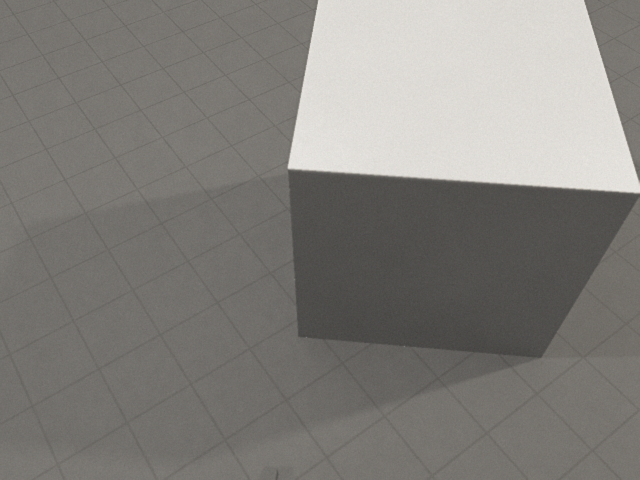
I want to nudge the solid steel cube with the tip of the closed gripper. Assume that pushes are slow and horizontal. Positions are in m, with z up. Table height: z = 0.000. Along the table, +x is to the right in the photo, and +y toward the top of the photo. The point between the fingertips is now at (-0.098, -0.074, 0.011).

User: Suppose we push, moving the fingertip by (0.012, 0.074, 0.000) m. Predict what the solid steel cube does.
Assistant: It slides, and turns clockwise by about 35° (seen from above).
